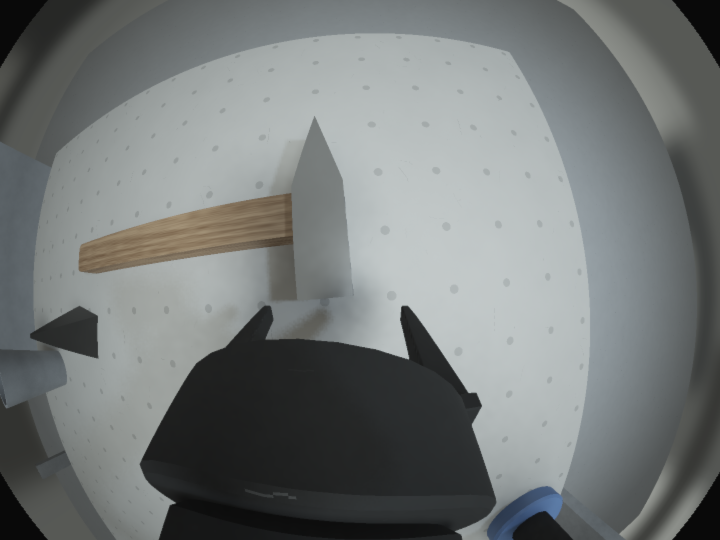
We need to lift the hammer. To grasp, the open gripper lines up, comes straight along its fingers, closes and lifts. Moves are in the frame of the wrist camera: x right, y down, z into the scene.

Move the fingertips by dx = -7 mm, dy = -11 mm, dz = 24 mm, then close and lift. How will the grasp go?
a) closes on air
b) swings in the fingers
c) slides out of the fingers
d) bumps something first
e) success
b

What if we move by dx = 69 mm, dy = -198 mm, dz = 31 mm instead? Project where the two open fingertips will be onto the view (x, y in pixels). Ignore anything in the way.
(394, 46) and (465, 56)

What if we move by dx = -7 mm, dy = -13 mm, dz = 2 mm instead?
(258, 284) and (384, 283)

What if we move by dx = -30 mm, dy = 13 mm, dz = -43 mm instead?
(167, 357) and (323, 375)

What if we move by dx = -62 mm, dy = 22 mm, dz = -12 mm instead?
(165, 349) and (265, 363)
